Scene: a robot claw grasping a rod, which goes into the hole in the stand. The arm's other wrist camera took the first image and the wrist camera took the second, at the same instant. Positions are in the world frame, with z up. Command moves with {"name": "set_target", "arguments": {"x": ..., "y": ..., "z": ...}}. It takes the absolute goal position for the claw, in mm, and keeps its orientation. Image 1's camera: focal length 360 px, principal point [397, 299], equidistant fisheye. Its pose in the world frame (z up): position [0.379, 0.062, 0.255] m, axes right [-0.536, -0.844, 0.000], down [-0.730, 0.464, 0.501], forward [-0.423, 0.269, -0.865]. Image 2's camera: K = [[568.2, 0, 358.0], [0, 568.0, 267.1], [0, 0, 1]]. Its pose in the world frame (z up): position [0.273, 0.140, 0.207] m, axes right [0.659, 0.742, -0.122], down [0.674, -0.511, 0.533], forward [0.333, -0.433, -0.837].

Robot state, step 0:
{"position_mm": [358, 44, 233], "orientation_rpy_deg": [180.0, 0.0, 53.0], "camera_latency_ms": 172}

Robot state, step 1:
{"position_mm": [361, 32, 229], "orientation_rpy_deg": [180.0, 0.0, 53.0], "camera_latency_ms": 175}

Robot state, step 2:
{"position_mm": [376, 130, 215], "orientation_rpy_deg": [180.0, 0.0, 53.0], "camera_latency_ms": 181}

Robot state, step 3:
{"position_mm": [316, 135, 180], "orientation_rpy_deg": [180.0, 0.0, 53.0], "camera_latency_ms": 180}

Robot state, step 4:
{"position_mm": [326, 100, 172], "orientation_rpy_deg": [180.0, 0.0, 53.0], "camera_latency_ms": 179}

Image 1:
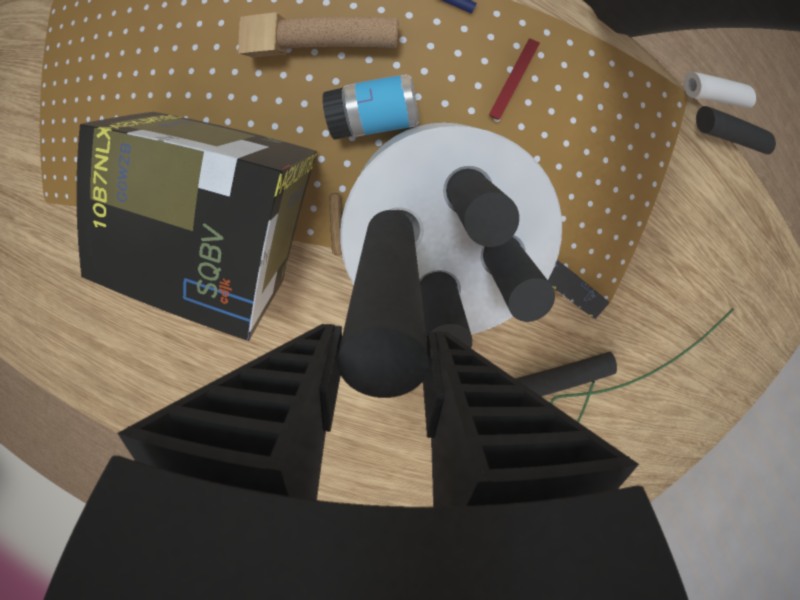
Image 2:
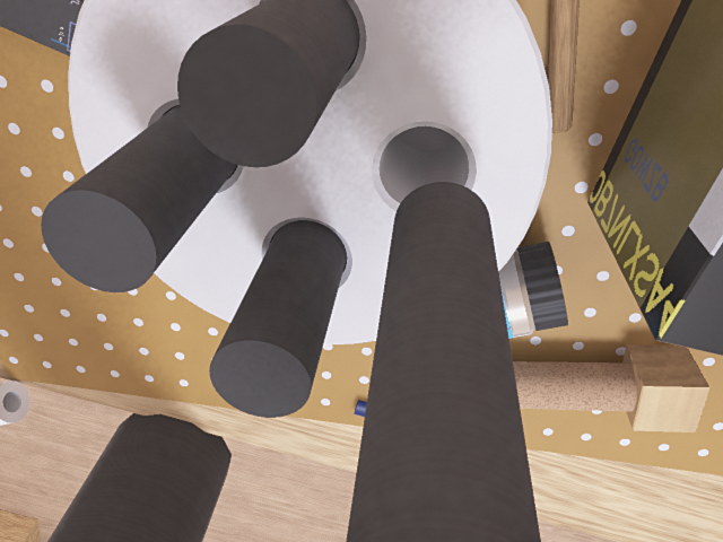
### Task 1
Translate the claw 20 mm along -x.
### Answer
{"name": "set_target", "arguments": {"x": 306, "y": 100, "z": 172}}

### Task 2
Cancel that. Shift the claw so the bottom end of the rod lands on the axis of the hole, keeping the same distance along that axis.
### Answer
{"name": "set_target", "arguments": {"x": 318, "y": 100, "z": 172}}

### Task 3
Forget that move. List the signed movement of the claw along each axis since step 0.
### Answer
[-32, 56, -61]

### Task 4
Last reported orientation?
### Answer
[180.0, 0.0, 53.0]
